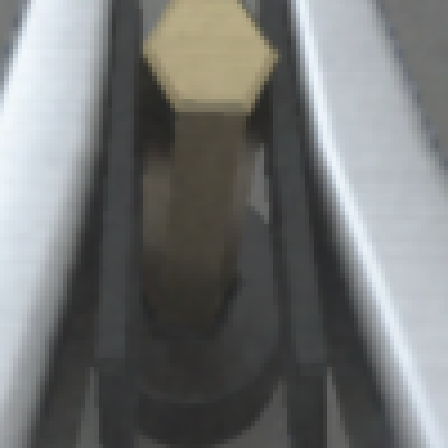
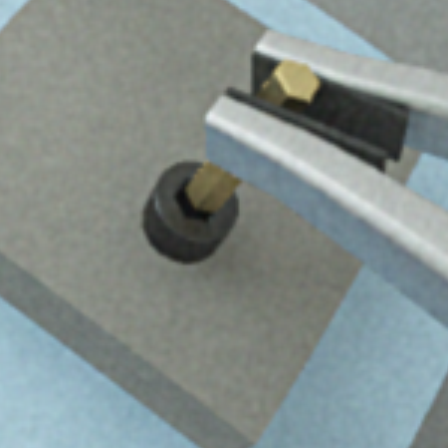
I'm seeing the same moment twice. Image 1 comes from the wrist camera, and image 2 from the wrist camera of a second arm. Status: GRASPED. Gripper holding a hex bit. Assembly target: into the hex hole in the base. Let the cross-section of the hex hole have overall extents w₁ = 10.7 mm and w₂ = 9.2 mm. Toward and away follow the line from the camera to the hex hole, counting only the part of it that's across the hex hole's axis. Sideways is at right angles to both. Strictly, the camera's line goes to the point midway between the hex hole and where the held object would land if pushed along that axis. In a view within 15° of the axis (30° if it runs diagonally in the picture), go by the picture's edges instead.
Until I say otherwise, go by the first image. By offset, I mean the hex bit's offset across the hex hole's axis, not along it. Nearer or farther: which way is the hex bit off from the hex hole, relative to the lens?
Nearer
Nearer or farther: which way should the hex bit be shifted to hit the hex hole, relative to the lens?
Farther
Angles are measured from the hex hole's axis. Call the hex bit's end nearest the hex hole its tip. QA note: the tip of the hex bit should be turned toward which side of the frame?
Right
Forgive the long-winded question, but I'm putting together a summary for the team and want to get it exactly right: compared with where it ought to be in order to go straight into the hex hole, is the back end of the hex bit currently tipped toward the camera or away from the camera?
Toward
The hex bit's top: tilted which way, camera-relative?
Toward the camera.
